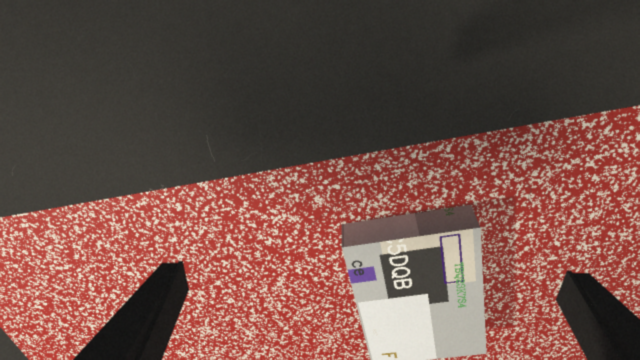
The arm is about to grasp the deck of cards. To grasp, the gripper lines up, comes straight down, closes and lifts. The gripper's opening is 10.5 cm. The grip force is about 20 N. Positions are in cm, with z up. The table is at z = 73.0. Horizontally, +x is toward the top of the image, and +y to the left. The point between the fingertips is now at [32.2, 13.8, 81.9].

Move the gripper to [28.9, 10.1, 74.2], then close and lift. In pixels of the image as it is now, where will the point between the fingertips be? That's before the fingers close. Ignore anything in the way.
[437, 213]

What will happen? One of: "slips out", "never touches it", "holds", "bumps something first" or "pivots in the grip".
slips out

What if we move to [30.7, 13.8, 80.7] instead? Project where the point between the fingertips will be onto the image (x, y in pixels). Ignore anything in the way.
[364, 285]

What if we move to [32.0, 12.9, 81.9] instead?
[400, 286]
